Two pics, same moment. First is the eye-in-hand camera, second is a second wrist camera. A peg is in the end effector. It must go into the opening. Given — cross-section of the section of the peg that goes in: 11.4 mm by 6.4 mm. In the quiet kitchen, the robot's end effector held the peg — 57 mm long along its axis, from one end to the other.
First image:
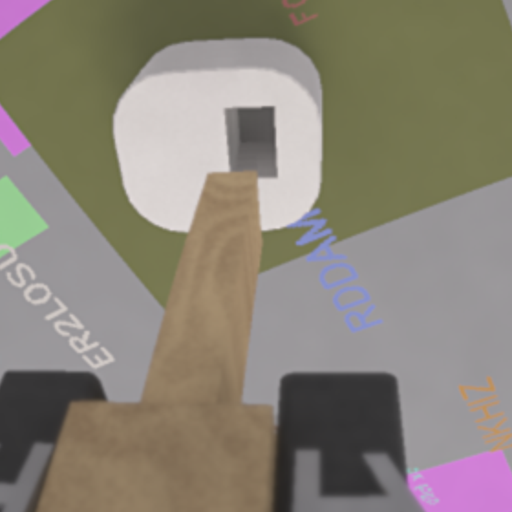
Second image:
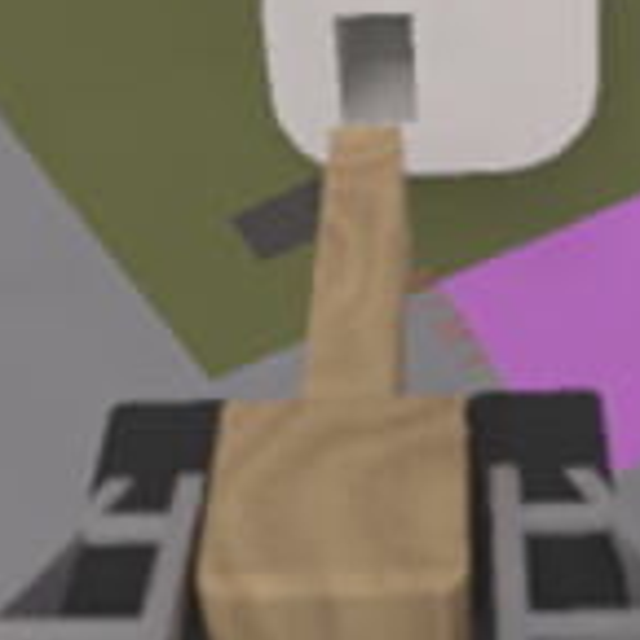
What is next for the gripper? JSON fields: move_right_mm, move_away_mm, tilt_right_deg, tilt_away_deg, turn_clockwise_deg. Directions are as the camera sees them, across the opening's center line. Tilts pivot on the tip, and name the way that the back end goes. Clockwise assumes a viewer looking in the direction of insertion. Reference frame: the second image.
{"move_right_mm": 0.0, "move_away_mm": -0.4, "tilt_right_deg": 0, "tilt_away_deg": 0, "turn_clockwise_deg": 0}
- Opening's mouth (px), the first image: (251, 143)
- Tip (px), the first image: (235, 209)
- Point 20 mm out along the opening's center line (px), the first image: (236, 207)
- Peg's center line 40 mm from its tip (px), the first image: (186, 460)
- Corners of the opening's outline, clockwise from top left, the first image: (223, 107), (274, 106), (277, 178), (230, 179)
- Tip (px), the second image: (370, 179)
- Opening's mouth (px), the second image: (376, 69)
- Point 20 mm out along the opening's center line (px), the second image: (370, 170)
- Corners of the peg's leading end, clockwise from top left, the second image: (330, 127), (401, 124), (408, 229), (340, 232)
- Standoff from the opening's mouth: 21.1 mm
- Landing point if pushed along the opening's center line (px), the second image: (376, 73)
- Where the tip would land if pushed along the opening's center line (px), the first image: (251, 141)
